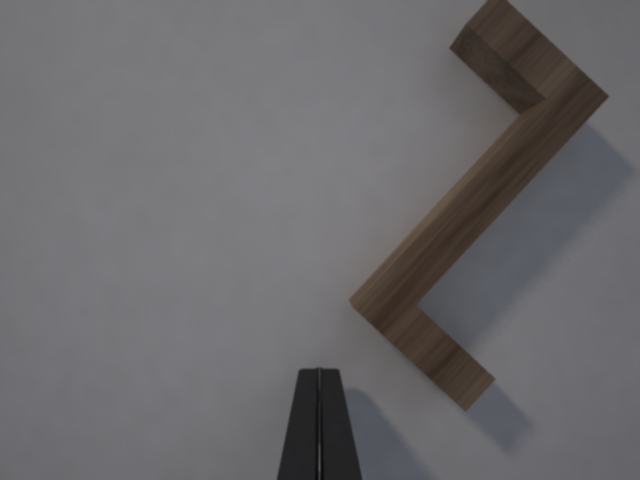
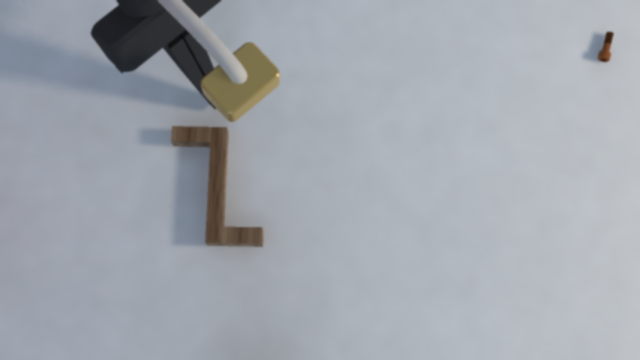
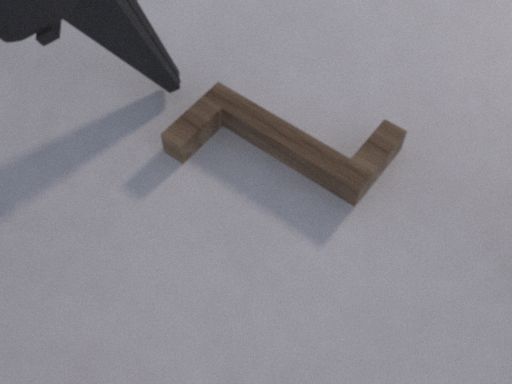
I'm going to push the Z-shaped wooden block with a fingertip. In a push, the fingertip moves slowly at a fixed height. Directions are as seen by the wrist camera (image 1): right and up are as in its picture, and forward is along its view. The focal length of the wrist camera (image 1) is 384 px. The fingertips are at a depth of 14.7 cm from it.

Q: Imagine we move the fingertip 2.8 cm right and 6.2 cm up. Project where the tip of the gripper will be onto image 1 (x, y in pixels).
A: (393, 212)

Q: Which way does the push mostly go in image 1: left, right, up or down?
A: up

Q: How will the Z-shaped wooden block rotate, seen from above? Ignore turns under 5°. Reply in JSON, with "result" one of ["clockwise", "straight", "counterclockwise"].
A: {"result": "clockwise"}
